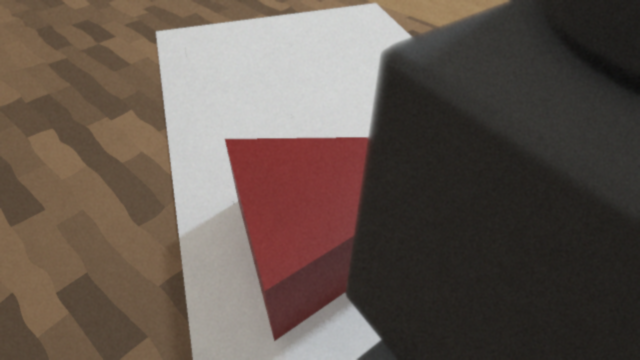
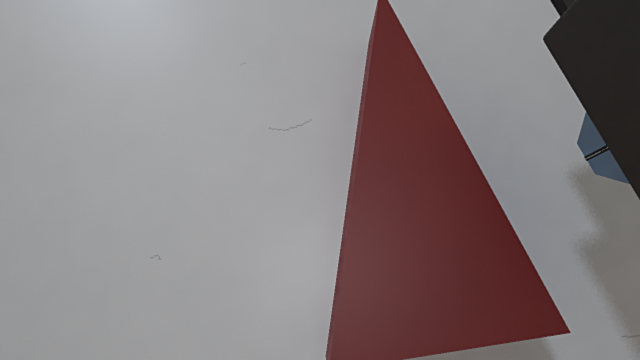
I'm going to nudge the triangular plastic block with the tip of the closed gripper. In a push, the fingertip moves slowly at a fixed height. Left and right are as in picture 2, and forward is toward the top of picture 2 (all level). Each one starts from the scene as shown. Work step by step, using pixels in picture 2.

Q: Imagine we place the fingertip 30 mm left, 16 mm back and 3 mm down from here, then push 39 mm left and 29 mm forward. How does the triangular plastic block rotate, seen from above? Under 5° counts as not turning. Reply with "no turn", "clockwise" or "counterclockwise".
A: Center of mass: (413, 226)
Path: (508, 200) to (399, 125)
Looking along the push, its line passes 30 mm right of the center of mass.
Pushing on the right turns it counterclockwise.
Answer: counterclockwise

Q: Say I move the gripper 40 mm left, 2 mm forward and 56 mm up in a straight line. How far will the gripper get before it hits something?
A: Path of the gripper's tip: (589, 156) to (543, 94)
Height above the table: 19 mm to 75 mm
Nothing is in the way.
Answer: All the way
